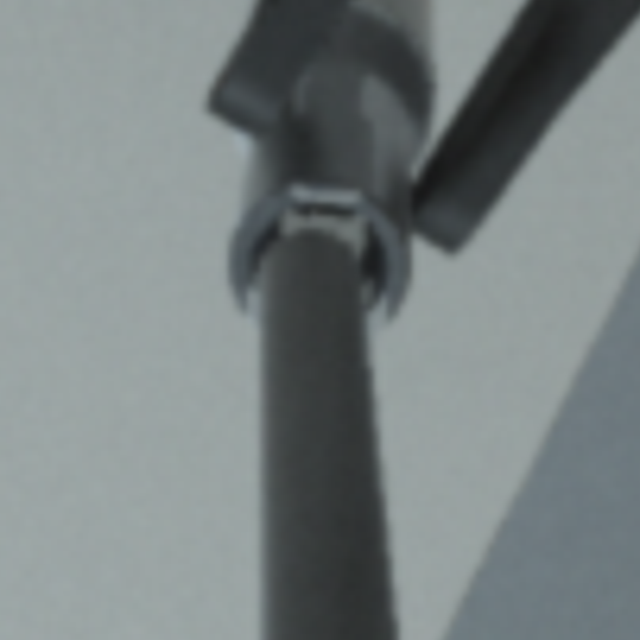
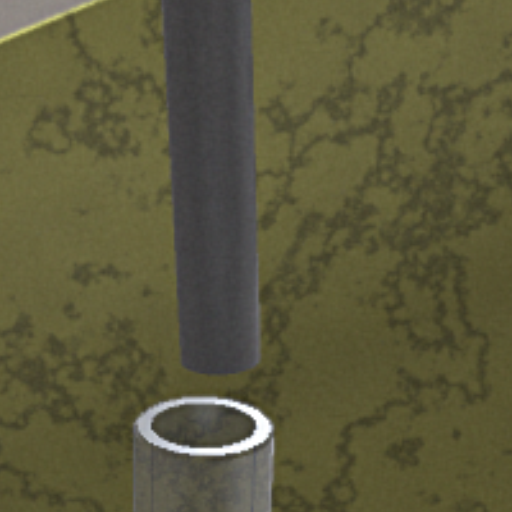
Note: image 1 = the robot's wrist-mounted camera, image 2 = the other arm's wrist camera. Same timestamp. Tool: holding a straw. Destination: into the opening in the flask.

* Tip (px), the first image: x=310, y=277
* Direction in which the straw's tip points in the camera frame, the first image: [-0.02, -0.41, 0.91]
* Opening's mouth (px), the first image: x=319, y=268

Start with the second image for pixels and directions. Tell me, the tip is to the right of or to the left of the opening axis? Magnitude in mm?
1 mm right

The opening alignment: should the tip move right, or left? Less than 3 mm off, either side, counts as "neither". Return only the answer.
neither
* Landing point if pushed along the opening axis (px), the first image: x=313, y=243
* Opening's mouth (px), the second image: x=203, y=424
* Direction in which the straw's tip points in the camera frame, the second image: [0.06, 0.93, 0.35]
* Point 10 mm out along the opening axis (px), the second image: x=205, y=326
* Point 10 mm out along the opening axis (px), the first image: x=315, y=317

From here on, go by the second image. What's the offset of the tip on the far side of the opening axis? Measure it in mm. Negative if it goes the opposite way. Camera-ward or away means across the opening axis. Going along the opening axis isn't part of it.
-1

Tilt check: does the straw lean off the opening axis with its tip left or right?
Right

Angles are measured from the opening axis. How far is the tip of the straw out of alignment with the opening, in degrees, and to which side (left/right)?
3.4 degrees, right
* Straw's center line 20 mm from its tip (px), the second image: x=211, y=141
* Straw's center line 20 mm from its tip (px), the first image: x=316, y=394
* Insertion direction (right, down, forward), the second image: [0.00, 0.93, 0.36]
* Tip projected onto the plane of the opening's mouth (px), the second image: x=218, y=431
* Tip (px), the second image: x=220, y=359

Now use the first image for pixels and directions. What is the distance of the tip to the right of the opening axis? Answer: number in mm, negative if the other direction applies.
-1
